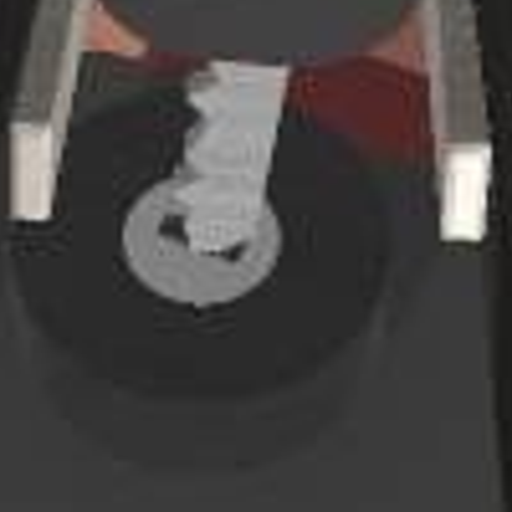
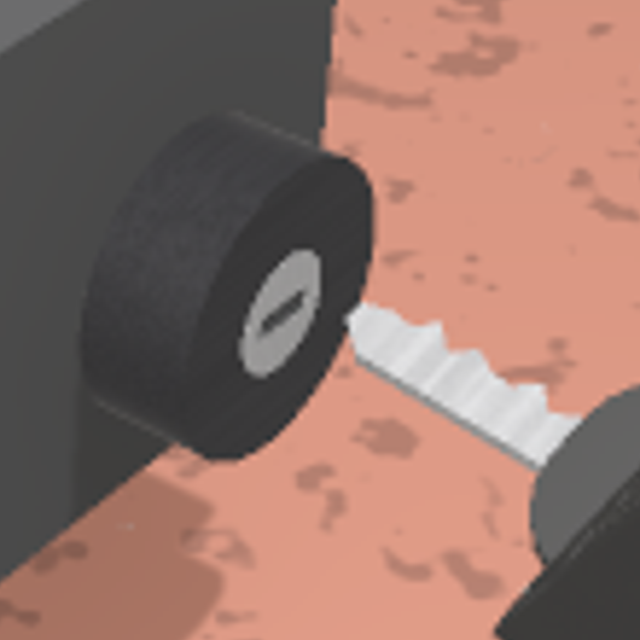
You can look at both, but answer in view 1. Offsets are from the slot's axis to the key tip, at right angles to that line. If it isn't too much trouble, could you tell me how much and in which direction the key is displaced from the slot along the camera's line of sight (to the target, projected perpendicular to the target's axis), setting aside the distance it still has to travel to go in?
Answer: 7 mm toward the camera
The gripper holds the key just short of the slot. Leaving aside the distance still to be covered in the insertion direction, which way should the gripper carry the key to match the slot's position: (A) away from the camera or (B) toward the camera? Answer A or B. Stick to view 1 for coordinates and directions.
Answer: A
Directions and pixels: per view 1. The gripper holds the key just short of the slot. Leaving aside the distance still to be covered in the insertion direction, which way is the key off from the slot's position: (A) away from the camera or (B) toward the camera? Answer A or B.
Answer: B
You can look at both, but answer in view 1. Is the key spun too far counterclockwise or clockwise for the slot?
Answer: Counterclockwise
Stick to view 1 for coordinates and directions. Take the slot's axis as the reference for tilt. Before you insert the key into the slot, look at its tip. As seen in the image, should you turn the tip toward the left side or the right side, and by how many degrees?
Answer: The right side, 6 degrees
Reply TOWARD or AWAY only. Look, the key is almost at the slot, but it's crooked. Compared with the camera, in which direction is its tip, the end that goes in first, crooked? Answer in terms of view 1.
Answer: TOWARD
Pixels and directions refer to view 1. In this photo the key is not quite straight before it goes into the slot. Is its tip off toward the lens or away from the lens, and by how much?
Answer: Toward the lens, 2°
